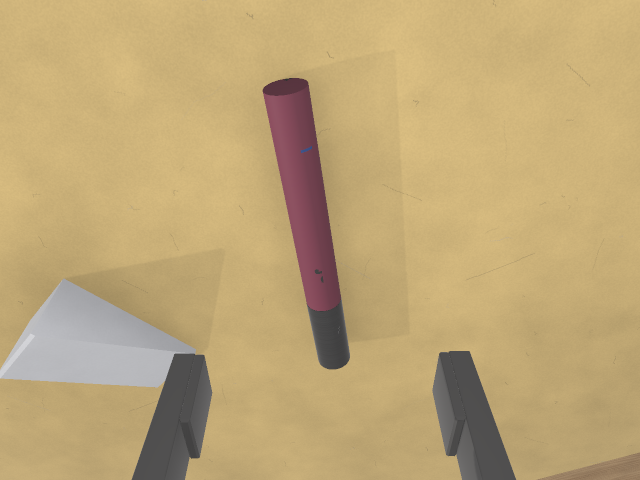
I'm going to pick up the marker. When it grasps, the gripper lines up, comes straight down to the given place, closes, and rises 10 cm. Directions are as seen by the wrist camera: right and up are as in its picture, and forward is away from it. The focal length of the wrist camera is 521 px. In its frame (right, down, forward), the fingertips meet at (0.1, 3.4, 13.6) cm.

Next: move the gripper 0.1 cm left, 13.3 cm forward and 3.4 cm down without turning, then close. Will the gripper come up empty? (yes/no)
yes

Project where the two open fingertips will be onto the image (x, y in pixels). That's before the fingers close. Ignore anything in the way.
(261, 373) and (376, 372)
